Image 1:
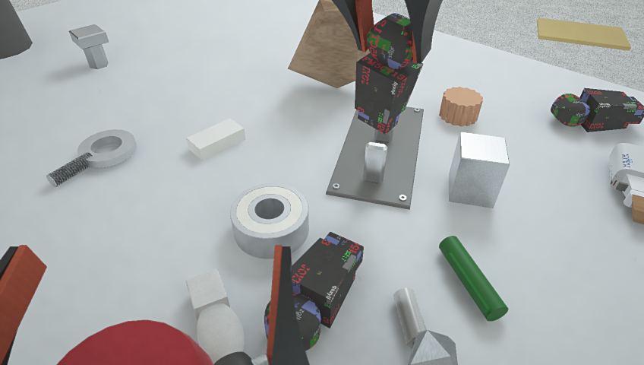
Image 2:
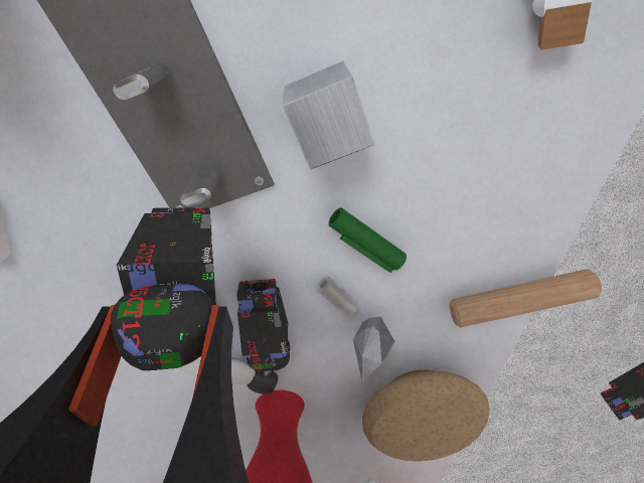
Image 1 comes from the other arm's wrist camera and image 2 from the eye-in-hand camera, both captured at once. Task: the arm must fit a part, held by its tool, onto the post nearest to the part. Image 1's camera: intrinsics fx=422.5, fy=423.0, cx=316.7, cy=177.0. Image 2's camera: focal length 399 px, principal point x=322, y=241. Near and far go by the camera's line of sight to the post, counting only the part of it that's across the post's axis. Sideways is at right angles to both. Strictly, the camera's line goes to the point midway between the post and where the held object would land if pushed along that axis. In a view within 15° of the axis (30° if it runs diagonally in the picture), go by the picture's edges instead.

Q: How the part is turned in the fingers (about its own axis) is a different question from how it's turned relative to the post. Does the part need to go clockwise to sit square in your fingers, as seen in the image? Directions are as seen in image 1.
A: No
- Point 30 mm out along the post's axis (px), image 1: x=381, y=102
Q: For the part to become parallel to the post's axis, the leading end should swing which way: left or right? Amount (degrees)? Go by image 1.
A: Right, 5°
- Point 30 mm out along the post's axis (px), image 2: x=176, y=236
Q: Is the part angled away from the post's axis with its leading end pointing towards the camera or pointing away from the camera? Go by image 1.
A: Away
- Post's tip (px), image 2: x=194, y=198
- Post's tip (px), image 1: x=376, y=144
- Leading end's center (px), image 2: x=183, y=222
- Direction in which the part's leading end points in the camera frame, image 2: [-0.18, -0.59, 0.79]
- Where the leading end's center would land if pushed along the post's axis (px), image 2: x=193, y=201
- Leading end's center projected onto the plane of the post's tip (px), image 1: x=374, y=145
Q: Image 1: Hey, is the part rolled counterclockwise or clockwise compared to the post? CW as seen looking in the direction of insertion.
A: Clockwise
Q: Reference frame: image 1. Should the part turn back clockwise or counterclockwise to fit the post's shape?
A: counterclockwise
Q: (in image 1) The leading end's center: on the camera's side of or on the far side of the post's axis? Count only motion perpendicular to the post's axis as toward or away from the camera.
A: Camera's side
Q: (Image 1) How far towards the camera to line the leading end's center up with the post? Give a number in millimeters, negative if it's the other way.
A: -0.7
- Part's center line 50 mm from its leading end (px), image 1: x=394, y=46
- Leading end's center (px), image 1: x=377, y=121
